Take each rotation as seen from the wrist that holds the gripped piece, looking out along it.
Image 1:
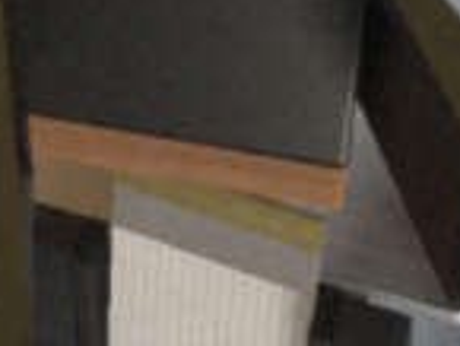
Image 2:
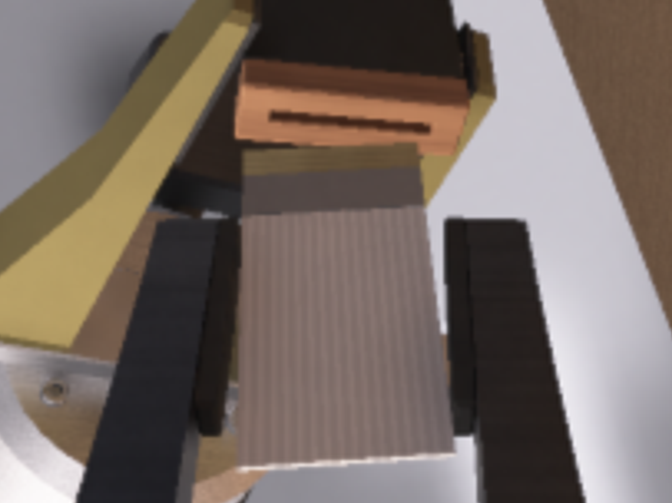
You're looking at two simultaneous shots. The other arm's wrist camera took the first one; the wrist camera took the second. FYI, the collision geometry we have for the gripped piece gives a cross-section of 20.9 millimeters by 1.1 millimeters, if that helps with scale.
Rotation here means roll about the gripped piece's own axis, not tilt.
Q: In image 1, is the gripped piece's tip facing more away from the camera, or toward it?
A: toward
